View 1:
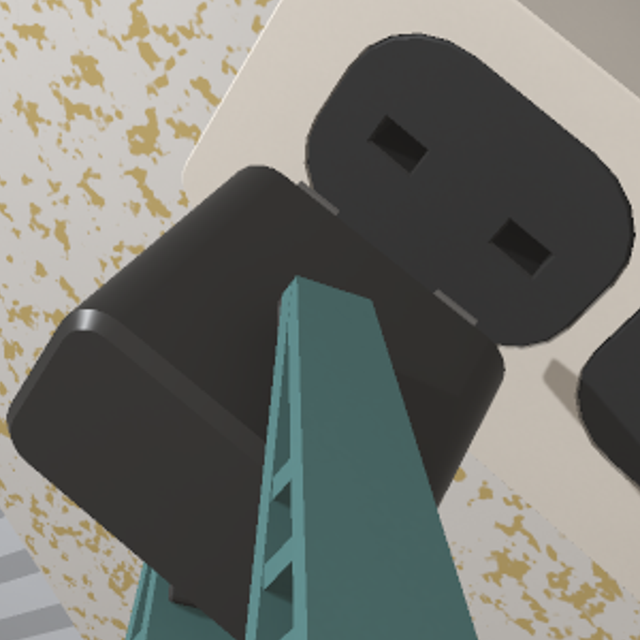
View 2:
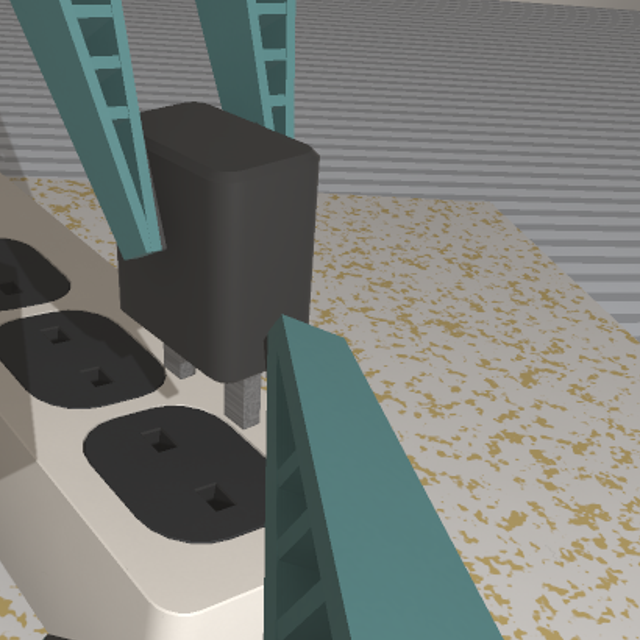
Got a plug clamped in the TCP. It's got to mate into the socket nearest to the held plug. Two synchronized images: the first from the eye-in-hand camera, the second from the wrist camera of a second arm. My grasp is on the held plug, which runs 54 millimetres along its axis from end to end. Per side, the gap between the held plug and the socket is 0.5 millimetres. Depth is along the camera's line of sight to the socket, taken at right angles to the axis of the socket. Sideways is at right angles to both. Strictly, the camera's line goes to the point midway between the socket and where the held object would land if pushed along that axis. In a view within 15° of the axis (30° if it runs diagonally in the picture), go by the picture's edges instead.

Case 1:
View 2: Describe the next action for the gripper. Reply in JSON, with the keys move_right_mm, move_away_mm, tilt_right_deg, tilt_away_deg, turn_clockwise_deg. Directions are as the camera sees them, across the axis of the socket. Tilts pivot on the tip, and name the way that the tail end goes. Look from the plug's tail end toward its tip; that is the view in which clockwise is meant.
{"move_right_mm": -2.5, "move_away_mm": 0.4, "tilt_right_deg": 7, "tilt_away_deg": 1, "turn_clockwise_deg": 0}
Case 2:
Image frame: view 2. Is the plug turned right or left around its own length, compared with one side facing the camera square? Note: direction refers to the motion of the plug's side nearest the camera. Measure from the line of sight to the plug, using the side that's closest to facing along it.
right
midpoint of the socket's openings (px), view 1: (458, 197)
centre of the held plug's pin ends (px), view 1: (381, 258)
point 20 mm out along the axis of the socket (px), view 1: (396, 262)
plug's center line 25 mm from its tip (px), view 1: (306, 352)
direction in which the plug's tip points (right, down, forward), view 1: [0.42, -0.39, 0.82]
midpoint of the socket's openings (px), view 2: (186, 467)
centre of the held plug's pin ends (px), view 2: (209, 395)
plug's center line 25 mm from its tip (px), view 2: (209, 285)
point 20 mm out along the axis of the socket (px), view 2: (198, 389)
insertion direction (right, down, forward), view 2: [-0.10, 0.83, 0.54]
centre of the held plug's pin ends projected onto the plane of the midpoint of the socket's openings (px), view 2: (198, 469)
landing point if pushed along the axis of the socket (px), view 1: (442, 196)
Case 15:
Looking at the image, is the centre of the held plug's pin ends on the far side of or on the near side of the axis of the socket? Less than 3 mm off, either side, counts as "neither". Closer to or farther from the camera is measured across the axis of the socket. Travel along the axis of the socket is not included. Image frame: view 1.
neither
